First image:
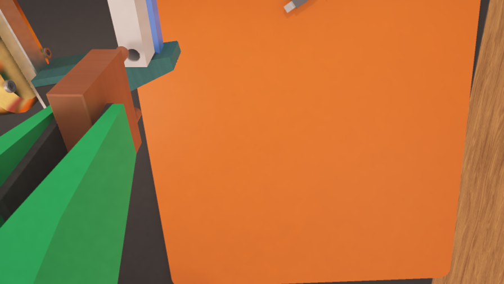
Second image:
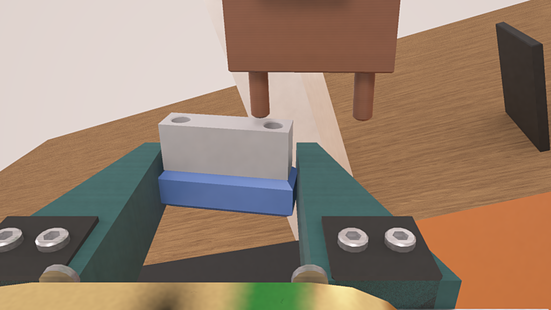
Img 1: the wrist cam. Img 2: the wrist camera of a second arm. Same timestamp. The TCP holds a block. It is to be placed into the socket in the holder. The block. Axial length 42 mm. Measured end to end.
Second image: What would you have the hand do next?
Tilt the block's back end 2° right, pivoting on its leading end. Shift the block 20.3 mm left and 5.8 mm farther from the camera. Then push it straight in.
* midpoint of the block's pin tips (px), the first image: (129, 83)
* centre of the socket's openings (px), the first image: (125, 22)
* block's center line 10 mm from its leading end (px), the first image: (121, 96)
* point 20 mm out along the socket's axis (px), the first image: (106, 46)
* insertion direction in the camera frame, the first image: [0.00, -0.61, 0.79]
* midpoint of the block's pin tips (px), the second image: (310, 117)
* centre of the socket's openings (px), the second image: (226, 122)
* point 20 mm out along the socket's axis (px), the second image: (222, 40)
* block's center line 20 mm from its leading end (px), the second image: (310, 29)
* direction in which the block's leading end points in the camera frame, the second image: [0.04, 0.89, 0.45]
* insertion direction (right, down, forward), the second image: [0.00, 0.90, 0.43]
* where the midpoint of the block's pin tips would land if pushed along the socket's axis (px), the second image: (309, 130)
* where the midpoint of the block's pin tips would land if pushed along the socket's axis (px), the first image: (132, 78)
